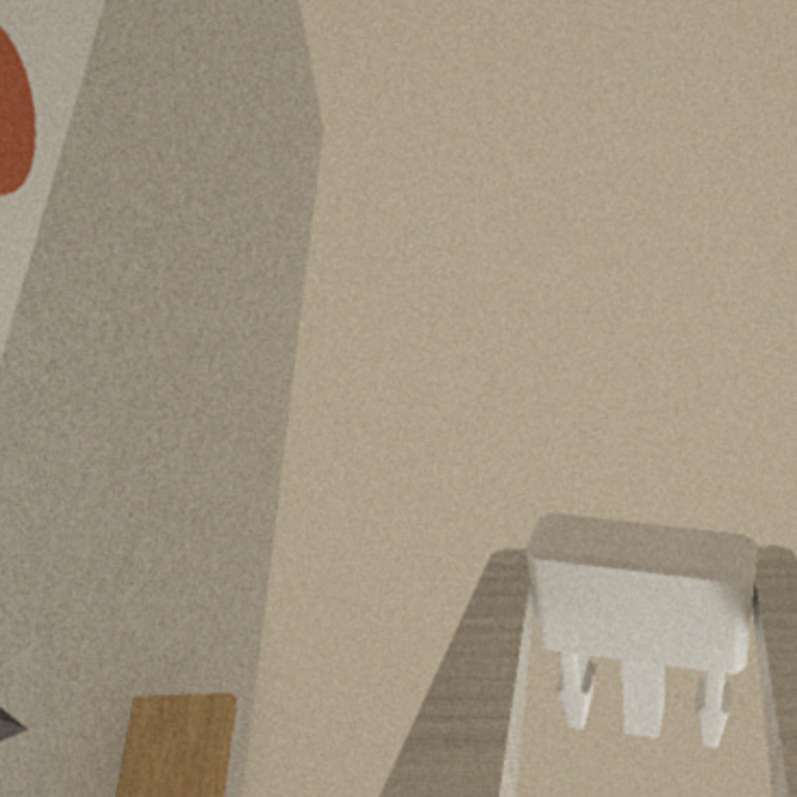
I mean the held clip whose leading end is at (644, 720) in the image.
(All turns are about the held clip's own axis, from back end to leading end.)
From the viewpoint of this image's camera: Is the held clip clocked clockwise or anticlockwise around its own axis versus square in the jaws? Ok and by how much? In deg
Clockwise, 10°
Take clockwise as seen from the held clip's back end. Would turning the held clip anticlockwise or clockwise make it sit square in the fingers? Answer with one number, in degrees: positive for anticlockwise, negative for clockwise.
+10
